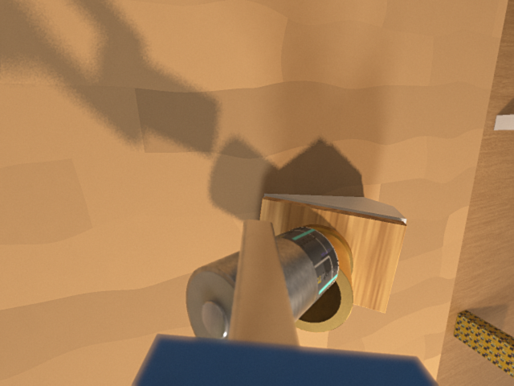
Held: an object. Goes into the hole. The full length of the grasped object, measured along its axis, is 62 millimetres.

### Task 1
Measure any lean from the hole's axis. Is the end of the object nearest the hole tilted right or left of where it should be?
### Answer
right
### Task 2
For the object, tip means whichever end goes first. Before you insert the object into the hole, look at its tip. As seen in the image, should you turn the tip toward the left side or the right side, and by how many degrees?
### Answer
The left side, 20 degrees
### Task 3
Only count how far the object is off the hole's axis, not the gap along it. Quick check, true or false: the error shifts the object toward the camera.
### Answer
True
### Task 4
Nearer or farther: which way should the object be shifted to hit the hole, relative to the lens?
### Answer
Farther
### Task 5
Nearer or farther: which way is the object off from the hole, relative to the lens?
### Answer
Nearer
